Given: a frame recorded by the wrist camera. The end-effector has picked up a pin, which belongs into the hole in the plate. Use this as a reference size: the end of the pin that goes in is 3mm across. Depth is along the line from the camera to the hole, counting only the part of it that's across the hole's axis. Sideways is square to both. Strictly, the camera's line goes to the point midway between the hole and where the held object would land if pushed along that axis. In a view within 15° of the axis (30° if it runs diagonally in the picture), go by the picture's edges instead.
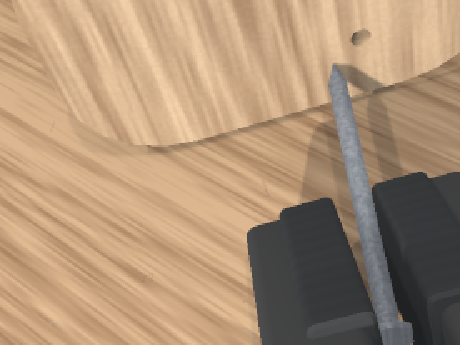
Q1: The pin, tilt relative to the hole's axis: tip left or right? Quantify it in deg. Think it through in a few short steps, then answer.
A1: Tip at (333, 64)
50 mm back along its center line: (388, 321)
If it were straight, that would be at (417, 315)
The difference has a component of 29.4 px left
At about 7.51 px/mm, that's 29.4 / 7.51 = 3.9 mm
Its rear end leans asin(3.9 / 50) = 4° that way, so its tip points right
Answer: 4° right

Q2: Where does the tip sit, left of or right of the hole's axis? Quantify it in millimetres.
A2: 5.6 mm left

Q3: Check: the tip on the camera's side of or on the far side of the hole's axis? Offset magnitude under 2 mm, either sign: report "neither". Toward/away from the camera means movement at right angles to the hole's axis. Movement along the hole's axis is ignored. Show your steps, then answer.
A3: Tip at (333, 64), hole at (360, 37)
Gap along the axis ≈ 0.2 mm
Pushed straight in, it lands at (333, 64)
Its miss has a component of 13.9 px away from the camera
Scale that way ≈ 4.39 px/mm
Offset = 13.9 / 4.39 = 3.2 mm
Answer: far side

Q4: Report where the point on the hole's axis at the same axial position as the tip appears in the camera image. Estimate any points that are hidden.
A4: (361, 38)
